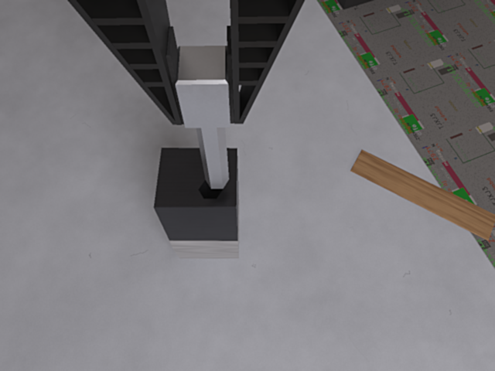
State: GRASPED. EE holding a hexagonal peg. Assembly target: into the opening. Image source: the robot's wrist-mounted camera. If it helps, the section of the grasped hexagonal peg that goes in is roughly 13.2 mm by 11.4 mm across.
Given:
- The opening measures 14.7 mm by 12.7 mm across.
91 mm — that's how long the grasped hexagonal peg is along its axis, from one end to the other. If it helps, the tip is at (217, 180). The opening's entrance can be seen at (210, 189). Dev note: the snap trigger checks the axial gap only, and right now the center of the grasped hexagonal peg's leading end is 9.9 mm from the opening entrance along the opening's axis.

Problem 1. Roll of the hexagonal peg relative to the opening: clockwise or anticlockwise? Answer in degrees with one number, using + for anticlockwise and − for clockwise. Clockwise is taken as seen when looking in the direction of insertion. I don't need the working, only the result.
+2
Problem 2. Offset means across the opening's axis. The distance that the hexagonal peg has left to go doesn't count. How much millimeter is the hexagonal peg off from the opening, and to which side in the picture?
5 mm to the right
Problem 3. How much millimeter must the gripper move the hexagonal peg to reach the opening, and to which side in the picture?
5 mm to the left
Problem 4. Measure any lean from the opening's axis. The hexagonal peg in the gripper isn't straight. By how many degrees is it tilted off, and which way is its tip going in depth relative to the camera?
2°, tip away from the camera
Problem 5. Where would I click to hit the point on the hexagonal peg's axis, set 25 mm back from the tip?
(214, 157)
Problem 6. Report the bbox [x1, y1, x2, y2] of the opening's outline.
[198, 180, 222, 199]
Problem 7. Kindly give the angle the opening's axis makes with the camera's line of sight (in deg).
29
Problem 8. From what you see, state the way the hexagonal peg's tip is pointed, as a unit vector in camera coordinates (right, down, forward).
[-0.01, 0.45, 0.89]
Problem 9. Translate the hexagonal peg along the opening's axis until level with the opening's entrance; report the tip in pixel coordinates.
(218, 188)
